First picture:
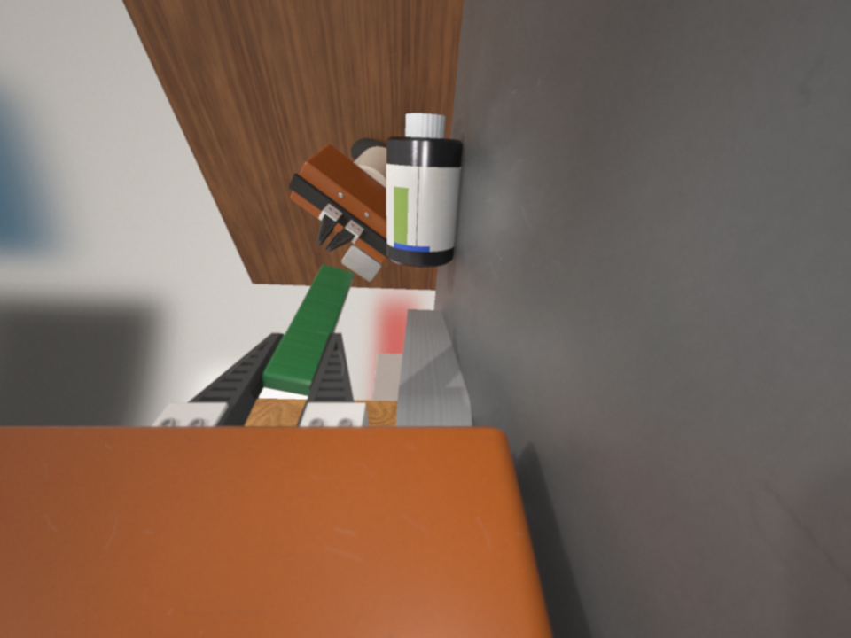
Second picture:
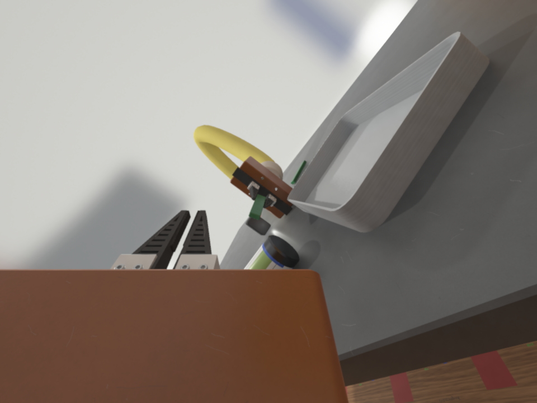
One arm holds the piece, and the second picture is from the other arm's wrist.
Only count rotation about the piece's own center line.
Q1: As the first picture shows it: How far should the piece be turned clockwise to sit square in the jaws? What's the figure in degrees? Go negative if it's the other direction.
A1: -17

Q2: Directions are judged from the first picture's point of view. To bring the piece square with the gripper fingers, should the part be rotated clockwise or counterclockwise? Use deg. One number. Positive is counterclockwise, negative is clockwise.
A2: +17

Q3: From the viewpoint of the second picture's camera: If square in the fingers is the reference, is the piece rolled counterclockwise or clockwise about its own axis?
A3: counterclockwise

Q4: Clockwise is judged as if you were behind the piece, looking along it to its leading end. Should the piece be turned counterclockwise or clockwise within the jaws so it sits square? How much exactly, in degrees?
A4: counterclockwise, 17°
